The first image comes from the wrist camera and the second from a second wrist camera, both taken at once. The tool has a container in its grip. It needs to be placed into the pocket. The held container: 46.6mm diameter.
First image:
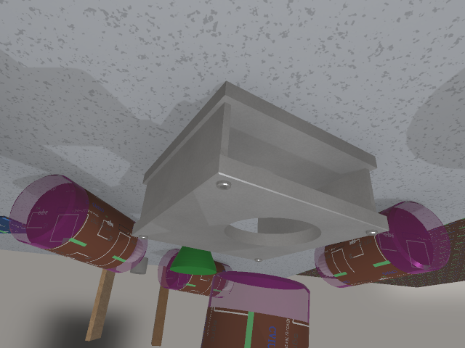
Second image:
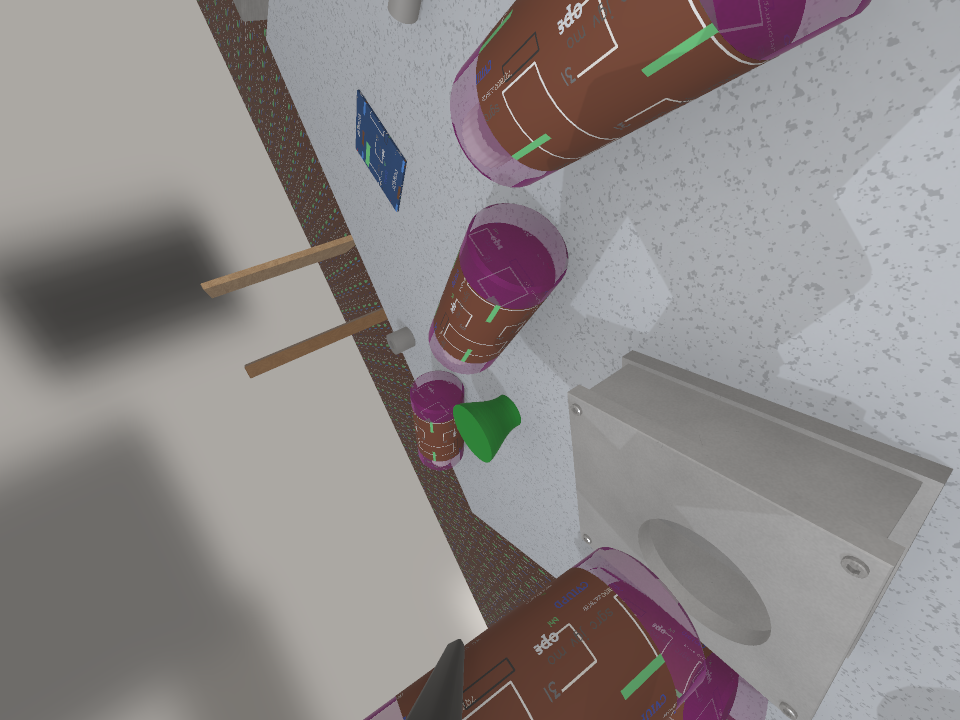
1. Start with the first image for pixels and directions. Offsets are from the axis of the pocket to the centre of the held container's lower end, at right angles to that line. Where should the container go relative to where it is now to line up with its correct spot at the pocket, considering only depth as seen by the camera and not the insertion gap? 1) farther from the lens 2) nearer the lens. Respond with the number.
2
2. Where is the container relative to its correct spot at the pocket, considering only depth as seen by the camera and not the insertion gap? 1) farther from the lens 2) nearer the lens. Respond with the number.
1
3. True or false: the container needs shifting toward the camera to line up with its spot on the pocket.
True
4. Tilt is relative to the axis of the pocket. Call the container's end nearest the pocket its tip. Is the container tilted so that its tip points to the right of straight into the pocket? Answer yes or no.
yes
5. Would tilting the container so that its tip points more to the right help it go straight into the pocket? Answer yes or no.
no
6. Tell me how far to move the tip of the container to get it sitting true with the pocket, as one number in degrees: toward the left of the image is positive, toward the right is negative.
5°
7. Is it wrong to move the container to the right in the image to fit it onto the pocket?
No
